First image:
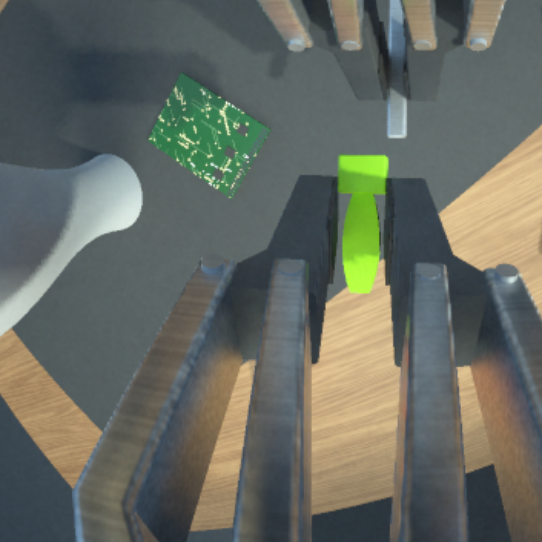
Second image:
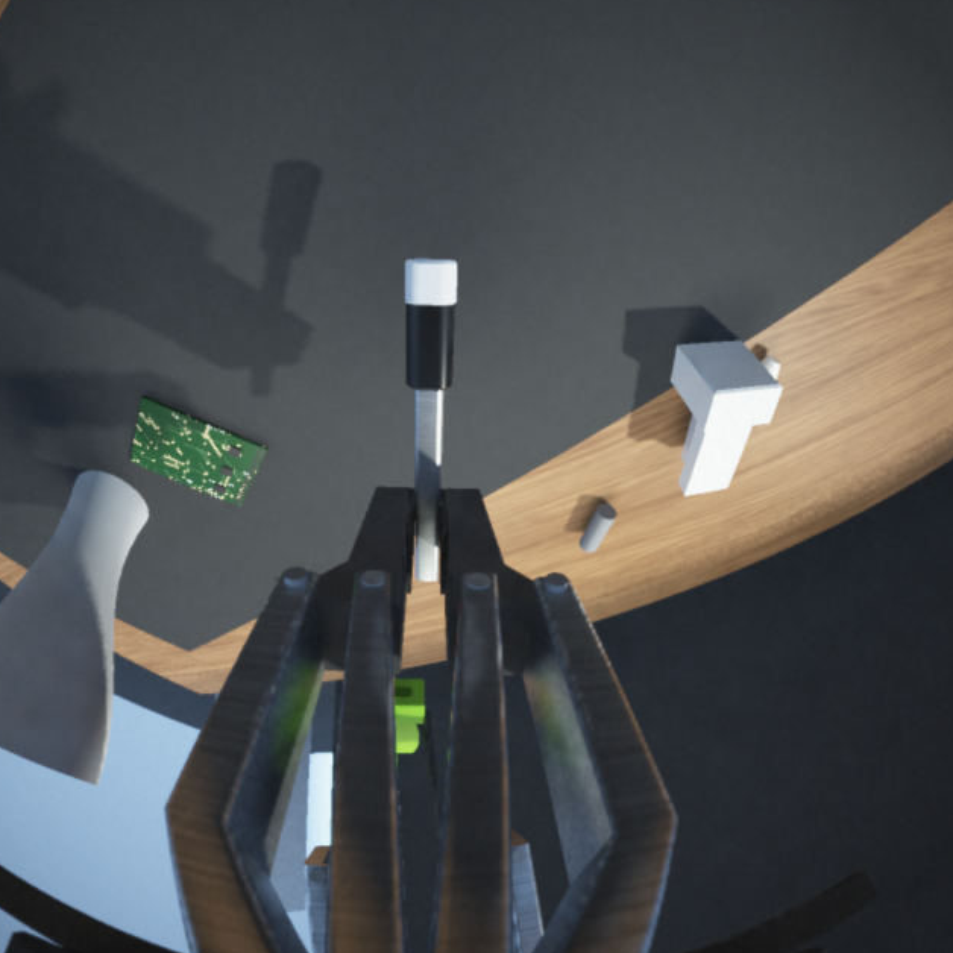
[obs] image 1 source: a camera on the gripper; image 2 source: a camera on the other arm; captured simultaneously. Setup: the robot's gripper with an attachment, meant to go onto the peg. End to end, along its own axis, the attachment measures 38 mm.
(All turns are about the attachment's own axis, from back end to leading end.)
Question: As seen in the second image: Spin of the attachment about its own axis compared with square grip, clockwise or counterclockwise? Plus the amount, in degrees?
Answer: 7.5° clockwise

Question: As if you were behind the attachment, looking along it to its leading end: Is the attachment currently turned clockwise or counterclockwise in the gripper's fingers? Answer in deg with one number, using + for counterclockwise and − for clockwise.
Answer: 7.5
